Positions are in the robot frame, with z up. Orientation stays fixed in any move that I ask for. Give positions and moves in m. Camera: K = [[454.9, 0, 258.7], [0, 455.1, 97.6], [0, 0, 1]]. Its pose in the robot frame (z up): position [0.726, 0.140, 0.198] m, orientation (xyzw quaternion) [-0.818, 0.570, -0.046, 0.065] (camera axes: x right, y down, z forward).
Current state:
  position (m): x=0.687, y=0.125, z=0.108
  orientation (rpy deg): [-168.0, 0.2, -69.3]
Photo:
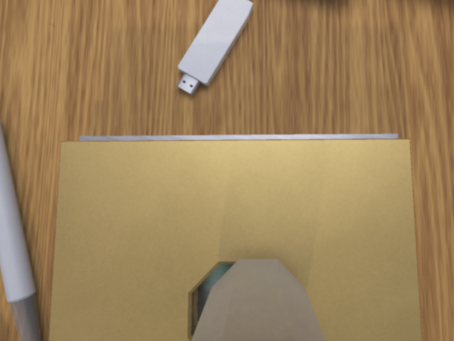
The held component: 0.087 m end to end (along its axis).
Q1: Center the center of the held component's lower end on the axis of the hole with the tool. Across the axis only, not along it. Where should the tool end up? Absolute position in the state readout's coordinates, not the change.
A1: x=0.681, y=0.129, z=0.108
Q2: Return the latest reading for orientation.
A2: [-168.0, 0.2, -69.3]
